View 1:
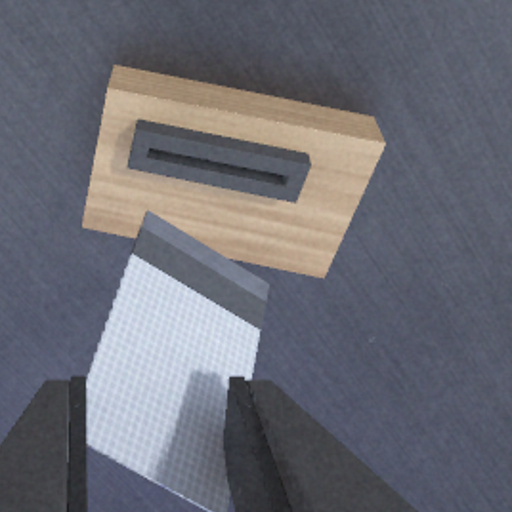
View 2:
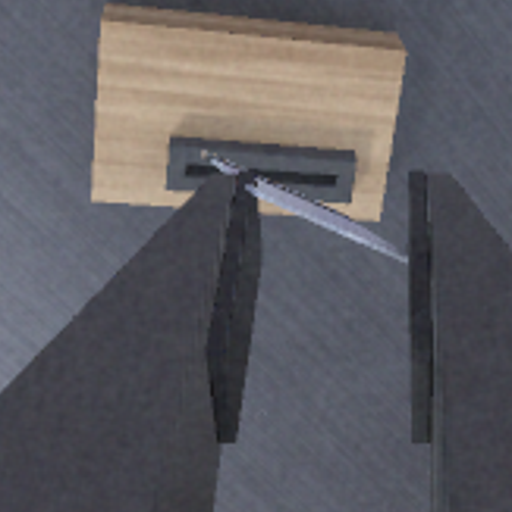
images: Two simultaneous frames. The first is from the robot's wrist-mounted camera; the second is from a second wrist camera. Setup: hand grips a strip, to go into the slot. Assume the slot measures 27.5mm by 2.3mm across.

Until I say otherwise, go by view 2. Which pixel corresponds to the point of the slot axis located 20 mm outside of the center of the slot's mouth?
(268, 222)
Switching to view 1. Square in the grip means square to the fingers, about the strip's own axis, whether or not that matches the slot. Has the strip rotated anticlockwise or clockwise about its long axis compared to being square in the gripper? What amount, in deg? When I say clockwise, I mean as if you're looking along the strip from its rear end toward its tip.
27° clockwise
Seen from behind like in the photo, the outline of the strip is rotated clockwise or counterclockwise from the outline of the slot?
clockwise
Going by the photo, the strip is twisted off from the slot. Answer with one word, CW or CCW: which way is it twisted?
CW
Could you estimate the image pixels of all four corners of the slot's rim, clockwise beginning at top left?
(148, 148), (288, 177), (284, 186), (146, 158)
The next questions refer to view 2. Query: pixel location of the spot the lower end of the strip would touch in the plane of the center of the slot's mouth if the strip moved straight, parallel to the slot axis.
(266, 144)
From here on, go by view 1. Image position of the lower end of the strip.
(208, 249)
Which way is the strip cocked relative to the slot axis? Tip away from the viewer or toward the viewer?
Toward
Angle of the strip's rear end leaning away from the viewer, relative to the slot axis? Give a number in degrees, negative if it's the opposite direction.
13
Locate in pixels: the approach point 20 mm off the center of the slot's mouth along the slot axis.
(218, 227)
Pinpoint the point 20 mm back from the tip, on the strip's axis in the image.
(182, 343)
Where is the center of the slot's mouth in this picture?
(216, 167)
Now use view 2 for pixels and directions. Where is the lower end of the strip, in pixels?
(273, 185)
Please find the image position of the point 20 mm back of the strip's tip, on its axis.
(302, 205)
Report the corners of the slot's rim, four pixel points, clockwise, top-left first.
(186, 164), (337, 175), (335, 187), (185, 175)
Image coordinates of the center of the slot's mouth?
(262, 175)
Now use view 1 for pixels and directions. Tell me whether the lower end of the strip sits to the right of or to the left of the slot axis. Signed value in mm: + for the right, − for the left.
-2
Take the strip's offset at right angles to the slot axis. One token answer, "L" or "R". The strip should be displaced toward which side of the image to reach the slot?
R
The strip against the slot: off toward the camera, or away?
away
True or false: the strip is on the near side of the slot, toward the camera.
False
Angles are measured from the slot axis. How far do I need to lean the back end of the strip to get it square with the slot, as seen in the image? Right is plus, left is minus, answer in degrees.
12°
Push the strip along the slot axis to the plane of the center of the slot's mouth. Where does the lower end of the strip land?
(207, 193)
